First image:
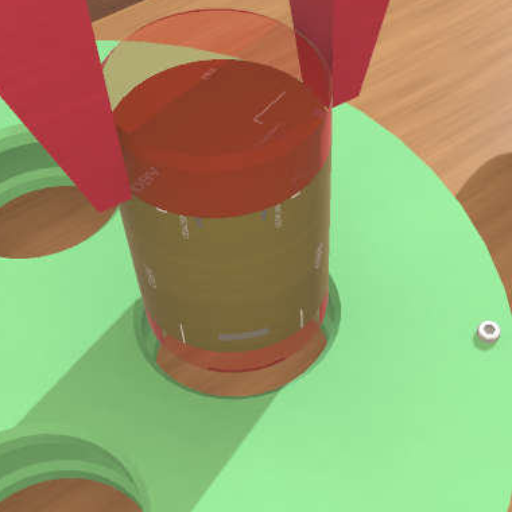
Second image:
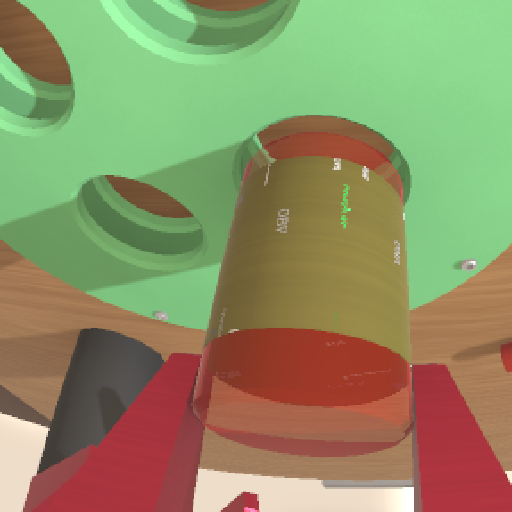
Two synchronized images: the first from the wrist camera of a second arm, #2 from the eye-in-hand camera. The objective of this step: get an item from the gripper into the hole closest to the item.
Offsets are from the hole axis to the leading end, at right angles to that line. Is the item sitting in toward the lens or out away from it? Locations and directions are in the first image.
out
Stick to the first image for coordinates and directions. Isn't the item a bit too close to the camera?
No
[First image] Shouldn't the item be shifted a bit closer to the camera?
Yes
